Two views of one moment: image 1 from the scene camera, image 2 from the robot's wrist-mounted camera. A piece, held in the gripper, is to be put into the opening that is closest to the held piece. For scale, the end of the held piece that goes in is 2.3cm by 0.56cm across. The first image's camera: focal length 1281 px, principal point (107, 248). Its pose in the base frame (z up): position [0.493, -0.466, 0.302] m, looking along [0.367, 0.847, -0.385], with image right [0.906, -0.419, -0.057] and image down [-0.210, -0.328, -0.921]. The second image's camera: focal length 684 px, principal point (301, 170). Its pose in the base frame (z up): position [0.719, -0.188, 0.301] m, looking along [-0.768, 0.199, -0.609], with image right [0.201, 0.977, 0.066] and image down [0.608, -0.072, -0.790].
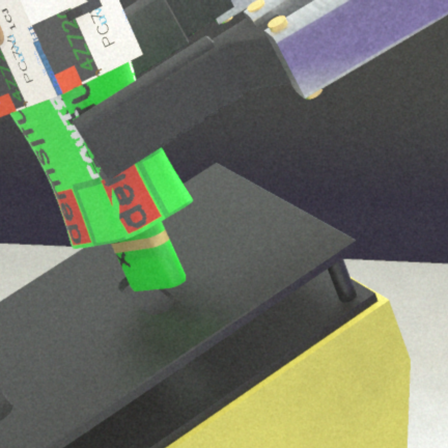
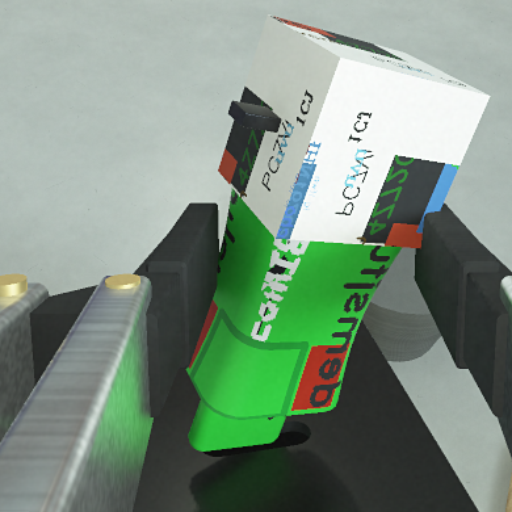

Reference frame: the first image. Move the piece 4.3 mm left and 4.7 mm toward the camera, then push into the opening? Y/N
No. That move goes the wrong way. Tilt the piece's rear end 20° toward the camera, pivoting on its tip. Twist it 17° clockwise, as seen from its rear end. Shift the piece 4.3 mm left and 4.7 mm away from the camera. Then push it straight in.
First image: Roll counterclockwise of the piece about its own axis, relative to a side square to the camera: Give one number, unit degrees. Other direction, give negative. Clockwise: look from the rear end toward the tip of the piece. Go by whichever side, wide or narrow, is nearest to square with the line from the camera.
33
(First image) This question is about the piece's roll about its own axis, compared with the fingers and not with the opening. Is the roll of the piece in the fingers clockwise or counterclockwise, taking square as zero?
counterclockwise
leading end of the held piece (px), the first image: (159, 285)
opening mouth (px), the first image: (145, 293)
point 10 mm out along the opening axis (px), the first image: (132, 265)
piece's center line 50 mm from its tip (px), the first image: (84, 119)
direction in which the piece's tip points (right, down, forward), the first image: [0.41, 0.89, 0.17]
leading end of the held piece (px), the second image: (233, 438)
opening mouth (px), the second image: (256, 438)
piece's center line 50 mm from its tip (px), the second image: (304, 250)
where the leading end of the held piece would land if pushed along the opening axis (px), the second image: (234, 450)
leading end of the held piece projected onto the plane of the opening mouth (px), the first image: (163, 294)
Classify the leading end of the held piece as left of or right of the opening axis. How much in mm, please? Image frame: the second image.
left, 5.3 mm
